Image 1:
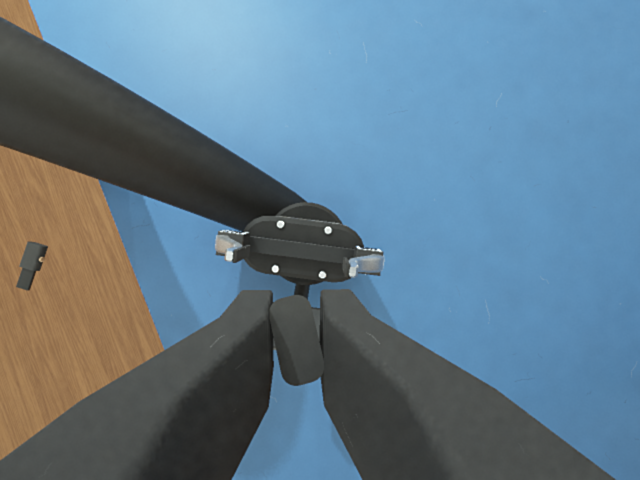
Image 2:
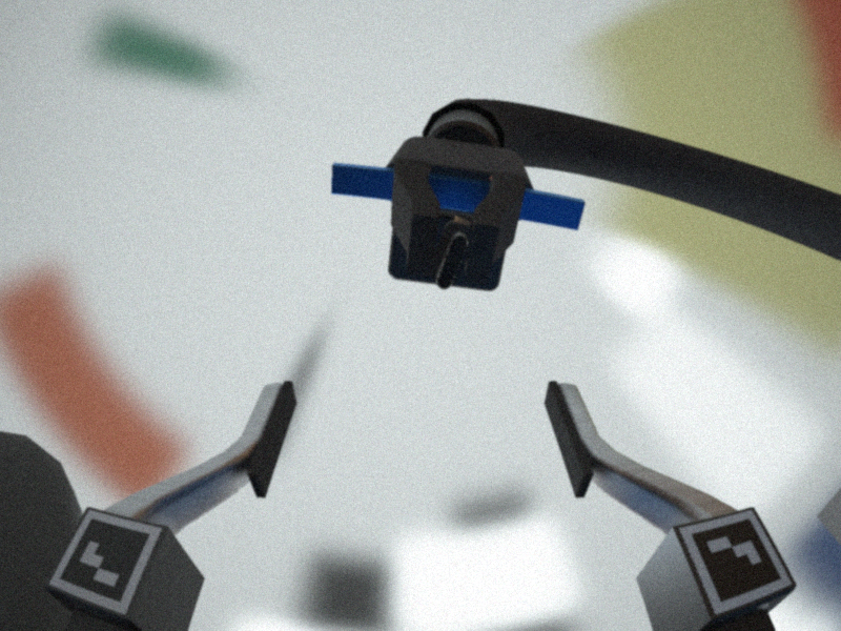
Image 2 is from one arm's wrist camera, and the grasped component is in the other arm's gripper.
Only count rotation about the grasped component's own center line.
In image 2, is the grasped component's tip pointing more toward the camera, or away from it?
Toward
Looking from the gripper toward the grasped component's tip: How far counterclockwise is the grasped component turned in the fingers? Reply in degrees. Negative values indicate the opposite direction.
13
